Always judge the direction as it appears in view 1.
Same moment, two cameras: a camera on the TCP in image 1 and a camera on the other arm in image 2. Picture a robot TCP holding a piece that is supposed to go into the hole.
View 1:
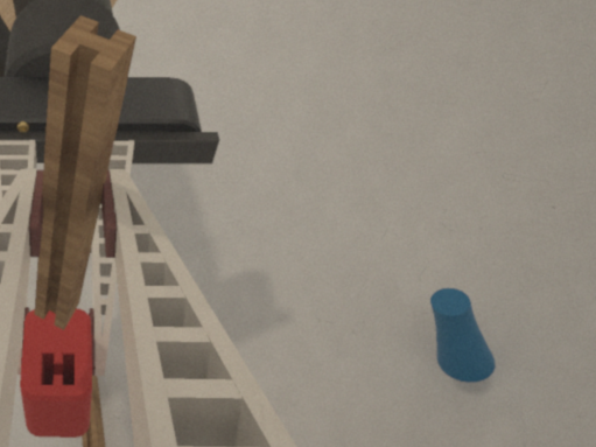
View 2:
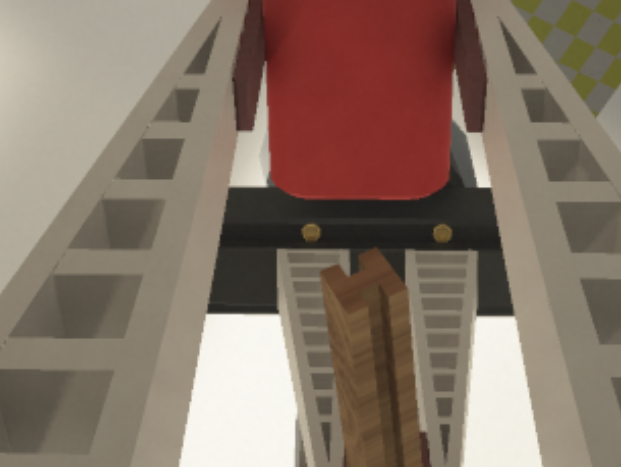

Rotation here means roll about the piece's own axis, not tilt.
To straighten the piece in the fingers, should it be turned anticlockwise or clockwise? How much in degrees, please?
27° anticlockwise

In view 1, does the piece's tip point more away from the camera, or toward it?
away

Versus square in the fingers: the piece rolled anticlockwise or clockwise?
clockwise
